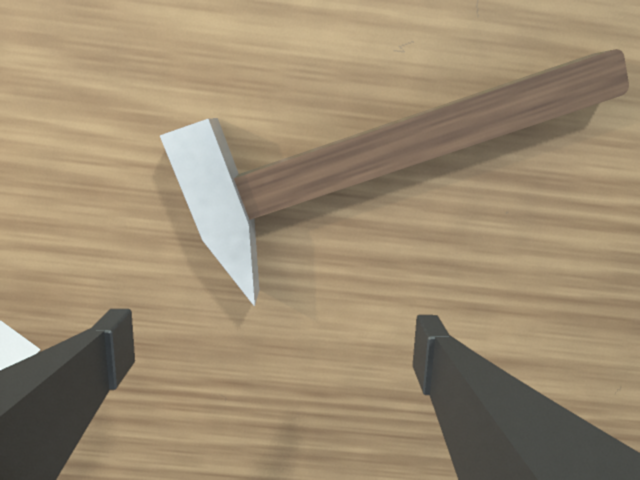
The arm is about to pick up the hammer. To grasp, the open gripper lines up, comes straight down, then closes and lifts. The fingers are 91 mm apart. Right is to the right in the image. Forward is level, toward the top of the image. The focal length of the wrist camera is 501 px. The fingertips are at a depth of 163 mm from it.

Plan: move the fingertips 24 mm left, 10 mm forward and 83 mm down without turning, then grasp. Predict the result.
It's held firmly, and lifts cleanly.
